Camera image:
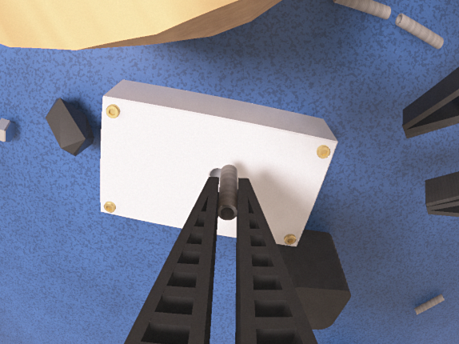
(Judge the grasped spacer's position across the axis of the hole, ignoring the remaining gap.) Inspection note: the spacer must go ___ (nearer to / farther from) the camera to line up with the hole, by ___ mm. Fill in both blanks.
Farther from, 9.5 mm
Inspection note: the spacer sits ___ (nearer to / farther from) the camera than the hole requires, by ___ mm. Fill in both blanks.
Nearer to, 9.5 mm
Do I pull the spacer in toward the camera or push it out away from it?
Push it out away from the camera, 9.5 mm.
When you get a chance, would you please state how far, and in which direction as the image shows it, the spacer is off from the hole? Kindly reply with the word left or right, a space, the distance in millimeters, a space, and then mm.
right 4.7 mm
